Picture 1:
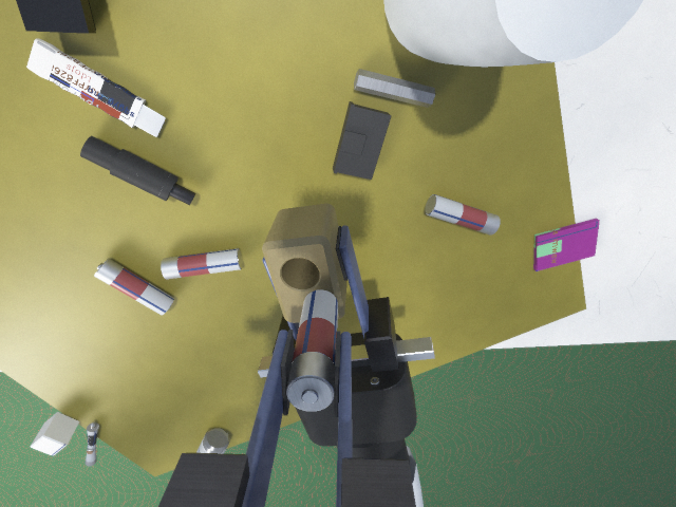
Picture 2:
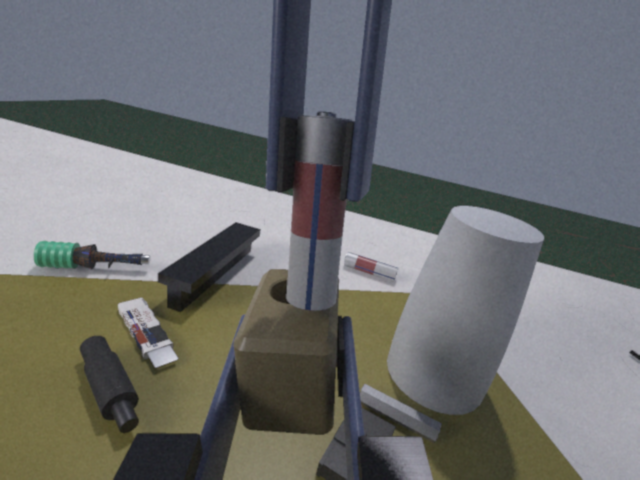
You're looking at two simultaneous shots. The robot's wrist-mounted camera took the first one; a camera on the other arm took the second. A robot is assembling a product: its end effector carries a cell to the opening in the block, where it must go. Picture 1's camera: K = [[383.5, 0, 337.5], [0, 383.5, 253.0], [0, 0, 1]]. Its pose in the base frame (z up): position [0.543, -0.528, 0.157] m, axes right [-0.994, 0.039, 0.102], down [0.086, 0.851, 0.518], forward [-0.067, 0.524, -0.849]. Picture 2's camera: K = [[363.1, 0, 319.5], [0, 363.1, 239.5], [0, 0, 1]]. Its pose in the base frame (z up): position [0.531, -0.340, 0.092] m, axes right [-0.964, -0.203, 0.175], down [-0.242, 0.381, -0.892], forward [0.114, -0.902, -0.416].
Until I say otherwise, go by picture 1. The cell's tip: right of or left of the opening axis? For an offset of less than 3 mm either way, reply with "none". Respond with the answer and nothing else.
right

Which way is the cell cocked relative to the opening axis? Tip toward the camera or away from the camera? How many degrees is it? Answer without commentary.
away, 8 deg

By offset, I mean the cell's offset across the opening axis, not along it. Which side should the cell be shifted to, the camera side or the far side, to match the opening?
The camera side, 9.3 mm.

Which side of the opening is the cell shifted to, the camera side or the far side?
The far side, 9.3 mm.
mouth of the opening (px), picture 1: (300, 275)
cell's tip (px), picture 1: (320, 304)
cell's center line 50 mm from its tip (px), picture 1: (310, 394)
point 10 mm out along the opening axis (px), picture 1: (296, 290)
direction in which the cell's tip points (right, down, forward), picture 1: [0.02, -0.41, 0.91]
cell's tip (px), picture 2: (311, 299)
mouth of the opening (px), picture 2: (294, 289)
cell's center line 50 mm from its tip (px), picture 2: (326, 117)
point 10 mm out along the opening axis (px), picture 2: (293, 262)
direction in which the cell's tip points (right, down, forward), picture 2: [-0.08, 0.96, 0.28]
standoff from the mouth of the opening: 4.6 mm
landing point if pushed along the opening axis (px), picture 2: (311, 312)
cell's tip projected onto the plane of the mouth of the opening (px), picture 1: (322, 297)

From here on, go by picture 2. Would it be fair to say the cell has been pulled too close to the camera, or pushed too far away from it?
pulled

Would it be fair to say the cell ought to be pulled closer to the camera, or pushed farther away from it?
pushed
